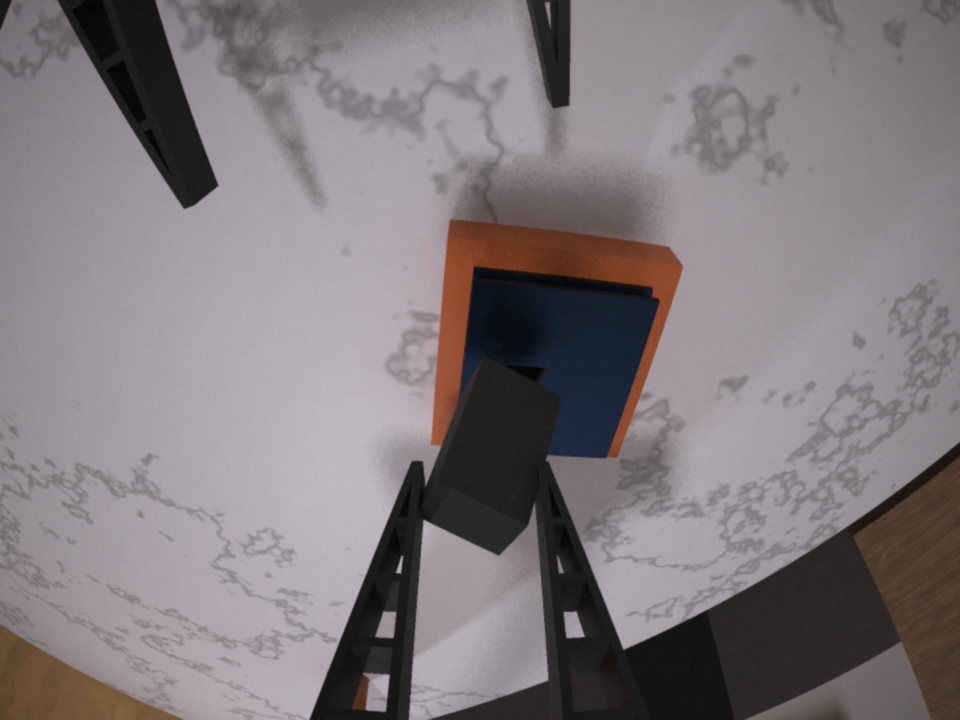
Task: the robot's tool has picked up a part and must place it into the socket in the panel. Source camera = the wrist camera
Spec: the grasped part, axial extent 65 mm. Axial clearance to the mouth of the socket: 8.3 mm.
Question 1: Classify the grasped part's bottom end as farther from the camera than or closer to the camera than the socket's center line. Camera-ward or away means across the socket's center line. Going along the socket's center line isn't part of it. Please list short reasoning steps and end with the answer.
Tip at (515, 382), socket at (515, 376)
Gap along the axis ≈ 8.3 mm
Pushed straight in, it lands at (513, 368)
Its miss has a component of 8.3 px closer to the camera
Scale that way ≈ 2.16 px/mm
Offset = 8.3 / 2.16 = 3.8 mm
Final answer: Closer
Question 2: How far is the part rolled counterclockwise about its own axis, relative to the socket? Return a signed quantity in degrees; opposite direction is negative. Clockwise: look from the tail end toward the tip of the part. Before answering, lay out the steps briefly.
Across its tip, its midline runs from (491, 369) to (538, 394)
Matched to the socket, that would run from (489, 376) to (540, 388)
So it's rolled about 18° clockwise
Final answer: -18
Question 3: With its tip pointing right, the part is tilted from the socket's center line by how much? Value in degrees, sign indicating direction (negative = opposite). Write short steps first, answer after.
Tip at (515, 382)
50 mm back along its center line: (482, 482)
If it were straight, that would be at (523, 489)
The difference has a component of 40.3 px left
At about 3.51 px/mm, that's 40.3 / 3.51 = 11.5 mm
Its tail end leans asin(11.5 / 50) = 13° that way, so its tip points right
Final answer: 13
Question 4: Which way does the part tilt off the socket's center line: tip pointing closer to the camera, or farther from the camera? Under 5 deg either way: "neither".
neither
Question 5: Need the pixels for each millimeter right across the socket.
2.7
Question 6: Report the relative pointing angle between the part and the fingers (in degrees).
14
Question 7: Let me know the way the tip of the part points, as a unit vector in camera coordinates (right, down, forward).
[0.23, -0.54, 0.81]
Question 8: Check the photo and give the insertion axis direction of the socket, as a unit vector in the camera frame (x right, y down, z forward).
[0.00, -0.58, 0.81]
